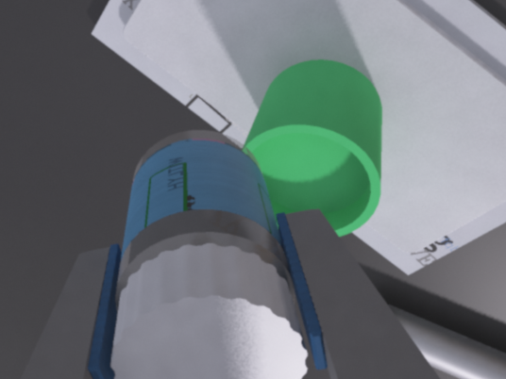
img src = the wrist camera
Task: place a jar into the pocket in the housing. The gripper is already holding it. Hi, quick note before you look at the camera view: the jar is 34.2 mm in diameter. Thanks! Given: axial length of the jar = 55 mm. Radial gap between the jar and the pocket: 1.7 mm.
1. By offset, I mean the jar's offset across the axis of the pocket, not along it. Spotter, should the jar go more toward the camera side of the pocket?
No
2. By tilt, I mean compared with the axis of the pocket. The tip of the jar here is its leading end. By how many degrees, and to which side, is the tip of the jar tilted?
17.7° to the left
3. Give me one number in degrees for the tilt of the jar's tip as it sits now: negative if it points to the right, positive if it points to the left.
+17.7°
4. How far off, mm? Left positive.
28.0 mm
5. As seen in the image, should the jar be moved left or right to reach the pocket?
Right
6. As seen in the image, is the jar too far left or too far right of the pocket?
Too far left
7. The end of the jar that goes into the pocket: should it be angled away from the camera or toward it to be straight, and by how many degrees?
Toward the camera, 9.6°
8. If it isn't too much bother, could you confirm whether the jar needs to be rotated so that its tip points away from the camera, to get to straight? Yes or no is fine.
No
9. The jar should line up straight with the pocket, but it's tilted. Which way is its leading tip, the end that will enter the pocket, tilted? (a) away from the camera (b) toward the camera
a
